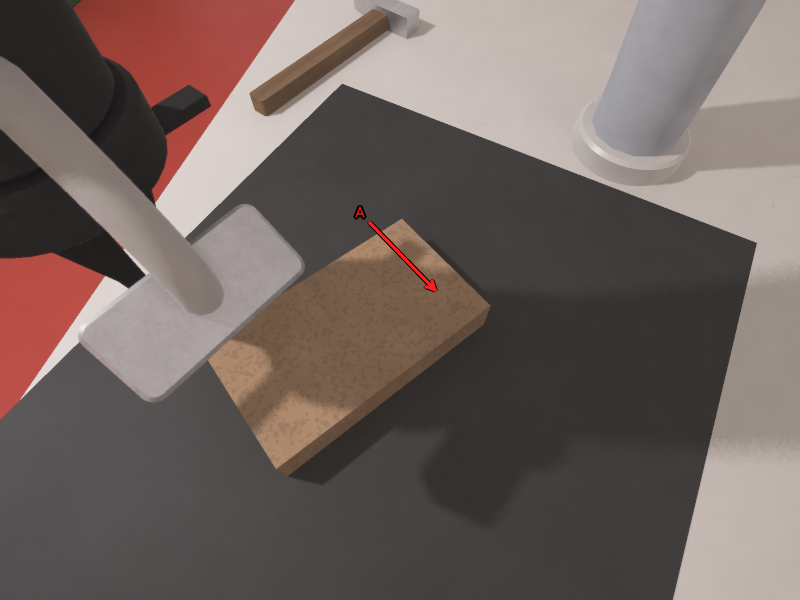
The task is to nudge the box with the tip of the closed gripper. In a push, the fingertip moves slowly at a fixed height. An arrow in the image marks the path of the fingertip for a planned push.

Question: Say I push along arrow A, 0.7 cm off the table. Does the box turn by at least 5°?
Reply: Yes.

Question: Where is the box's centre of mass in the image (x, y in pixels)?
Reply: (350, 334)
